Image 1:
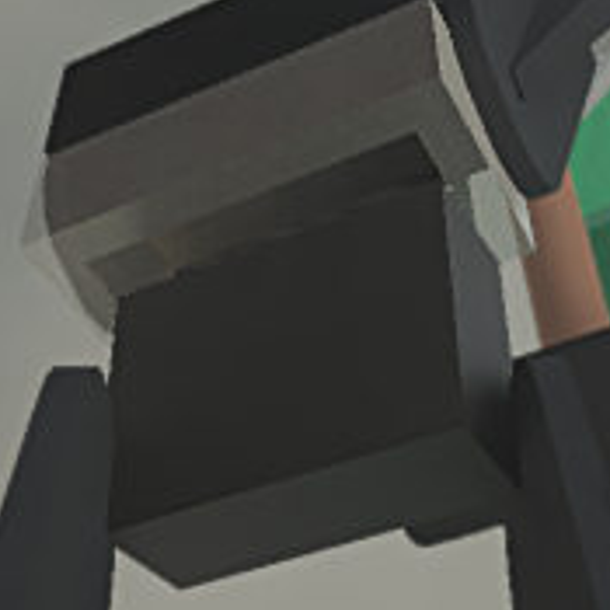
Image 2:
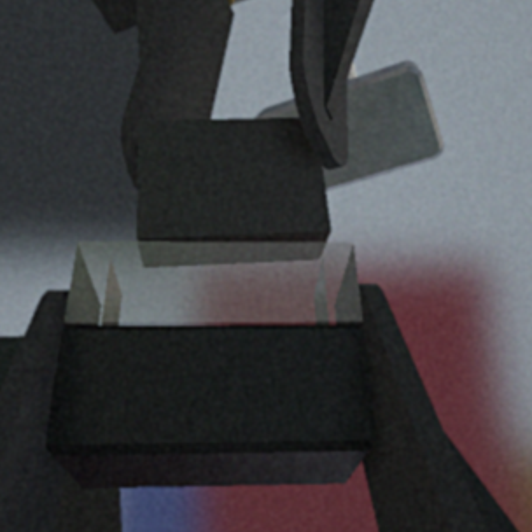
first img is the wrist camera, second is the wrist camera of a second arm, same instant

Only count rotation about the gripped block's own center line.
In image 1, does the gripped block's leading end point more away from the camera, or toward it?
away
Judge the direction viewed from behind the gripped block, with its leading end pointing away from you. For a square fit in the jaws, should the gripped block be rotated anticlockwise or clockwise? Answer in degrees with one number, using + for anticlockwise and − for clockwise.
-28.6
